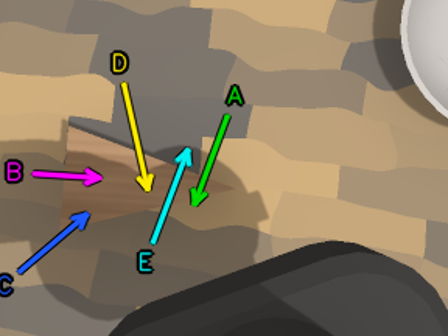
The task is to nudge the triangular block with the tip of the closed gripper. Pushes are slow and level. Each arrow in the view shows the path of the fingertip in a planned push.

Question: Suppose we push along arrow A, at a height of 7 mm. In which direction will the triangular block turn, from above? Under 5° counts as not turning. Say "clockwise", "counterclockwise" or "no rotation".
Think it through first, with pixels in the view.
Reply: The push goes from [227, 116] to [194, 203].
In the view, it goes mostly down.
The center of mass is at [124, 181].
The push's line passes right of the center of mass.
Pushing down, right of the center of mass, turns it clockwise.
Answer: clockwise
